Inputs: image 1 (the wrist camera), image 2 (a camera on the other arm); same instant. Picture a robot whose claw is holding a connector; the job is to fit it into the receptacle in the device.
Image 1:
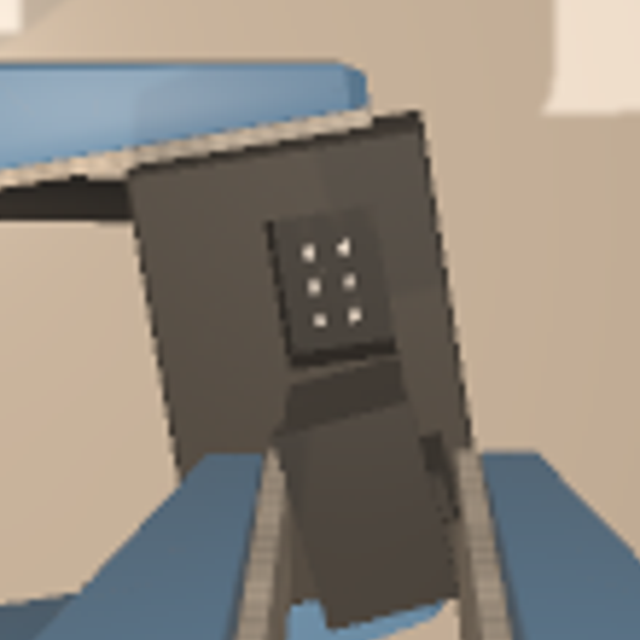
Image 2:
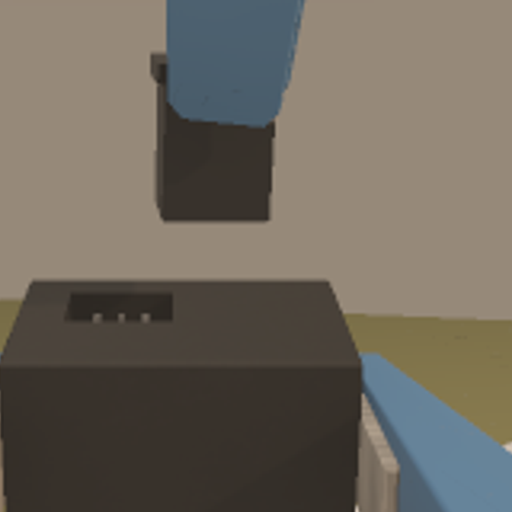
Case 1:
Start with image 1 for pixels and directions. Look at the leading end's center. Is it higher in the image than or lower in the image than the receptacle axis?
Lower
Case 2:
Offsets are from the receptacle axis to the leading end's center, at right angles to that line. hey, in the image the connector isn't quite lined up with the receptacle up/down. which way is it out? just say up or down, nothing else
down
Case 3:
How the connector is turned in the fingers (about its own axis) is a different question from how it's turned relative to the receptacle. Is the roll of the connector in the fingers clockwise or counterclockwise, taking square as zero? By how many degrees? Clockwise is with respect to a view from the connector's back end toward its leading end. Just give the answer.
Counterclockwise, 15°
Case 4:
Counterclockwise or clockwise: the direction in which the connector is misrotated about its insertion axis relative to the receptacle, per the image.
counterclockwise
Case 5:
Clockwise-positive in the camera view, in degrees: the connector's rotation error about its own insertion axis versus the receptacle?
-6°
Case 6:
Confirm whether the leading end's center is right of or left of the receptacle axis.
Right
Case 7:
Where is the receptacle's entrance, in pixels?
(331, 288)
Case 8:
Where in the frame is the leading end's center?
(365, 445)
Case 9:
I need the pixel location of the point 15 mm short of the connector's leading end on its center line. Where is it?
(367, 516)
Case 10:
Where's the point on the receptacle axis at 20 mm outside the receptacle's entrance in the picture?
(319, 343)
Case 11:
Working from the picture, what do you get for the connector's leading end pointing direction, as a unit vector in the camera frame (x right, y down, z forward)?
[0.01, -0.15, 0.99]
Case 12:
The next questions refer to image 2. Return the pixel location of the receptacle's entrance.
(120, 306)
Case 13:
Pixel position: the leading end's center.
(210, 213)
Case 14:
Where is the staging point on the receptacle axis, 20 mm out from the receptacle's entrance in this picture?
(116, 112)
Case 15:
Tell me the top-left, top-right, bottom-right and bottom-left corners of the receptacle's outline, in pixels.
(71, 293), (173, 293), (173, 321), (63, 321)
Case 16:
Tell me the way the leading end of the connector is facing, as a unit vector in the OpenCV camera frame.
[-0.03, 0.96, 0.27]
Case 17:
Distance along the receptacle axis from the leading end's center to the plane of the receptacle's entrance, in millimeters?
9.6 mm
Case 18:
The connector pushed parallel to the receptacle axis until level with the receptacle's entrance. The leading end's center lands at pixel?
(209, 302)
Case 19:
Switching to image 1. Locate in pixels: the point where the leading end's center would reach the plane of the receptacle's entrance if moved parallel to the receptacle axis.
(367, 411)
